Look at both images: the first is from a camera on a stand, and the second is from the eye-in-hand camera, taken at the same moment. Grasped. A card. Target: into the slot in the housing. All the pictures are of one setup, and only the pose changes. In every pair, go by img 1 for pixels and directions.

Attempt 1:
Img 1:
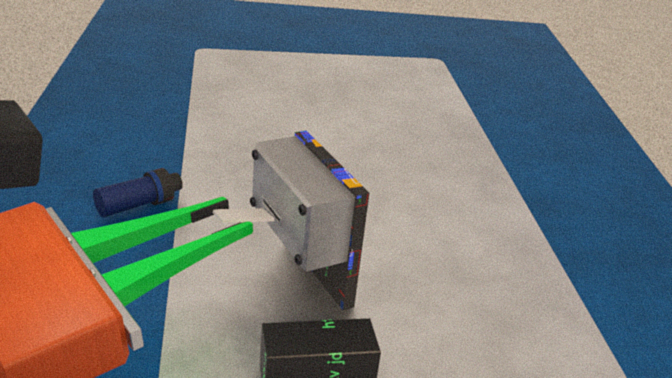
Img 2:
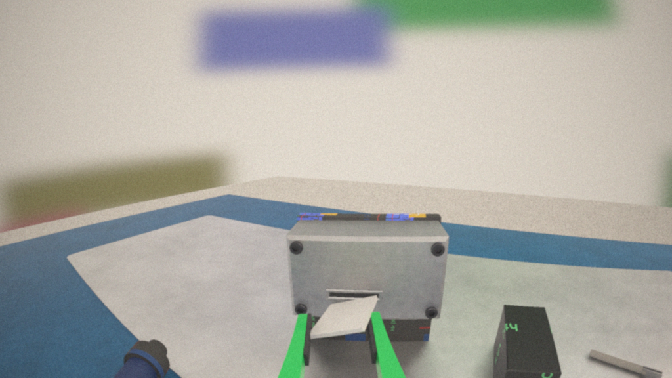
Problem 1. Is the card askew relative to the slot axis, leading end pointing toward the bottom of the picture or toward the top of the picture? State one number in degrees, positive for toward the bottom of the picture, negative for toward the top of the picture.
10
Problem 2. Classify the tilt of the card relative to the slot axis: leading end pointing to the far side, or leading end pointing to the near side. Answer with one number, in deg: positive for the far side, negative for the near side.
-4
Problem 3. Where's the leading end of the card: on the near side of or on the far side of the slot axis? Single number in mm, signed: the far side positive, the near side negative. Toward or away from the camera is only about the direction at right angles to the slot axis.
1.3
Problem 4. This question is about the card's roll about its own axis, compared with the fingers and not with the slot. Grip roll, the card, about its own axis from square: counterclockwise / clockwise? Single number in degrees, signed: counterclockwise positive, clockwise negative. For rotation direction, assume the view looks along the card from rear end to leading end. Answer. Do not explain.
16
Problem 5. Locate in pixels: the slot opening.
(270, 210)
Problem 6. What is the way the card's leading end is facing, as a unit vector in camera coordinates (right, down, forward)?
[0.93, -0.01, 0.37]

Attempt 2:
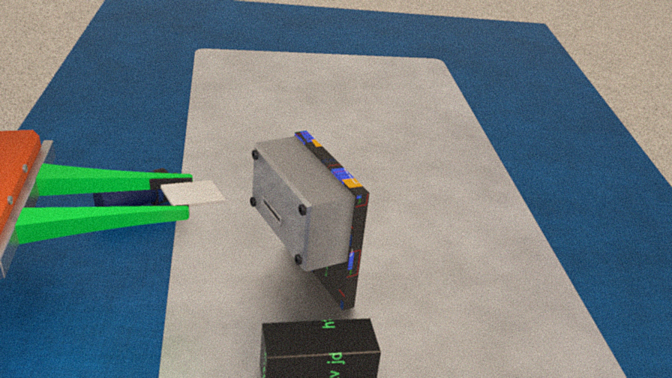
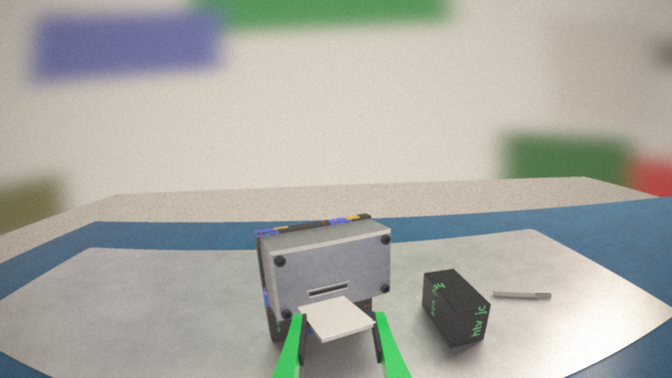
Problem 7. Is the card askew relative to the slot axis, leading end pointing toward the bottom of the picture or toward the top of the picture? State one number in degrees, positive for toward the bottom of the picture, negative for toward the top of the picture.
5
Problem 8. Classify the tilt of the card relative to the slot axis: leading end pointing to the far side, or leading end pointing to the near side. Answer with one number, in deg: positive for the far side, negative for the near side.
3
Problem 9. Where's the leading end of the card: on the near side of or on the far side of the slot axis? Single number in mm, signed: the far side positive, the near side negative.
6.4
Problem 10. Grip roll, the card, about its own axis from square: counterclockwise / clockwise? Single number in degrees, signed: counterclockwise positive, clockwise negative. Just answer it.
3
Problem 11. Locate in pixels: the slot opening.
(270, 210)
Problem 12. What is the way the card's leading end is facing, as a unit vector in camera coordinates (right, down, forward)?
[0.87, -0.09, 0.49]
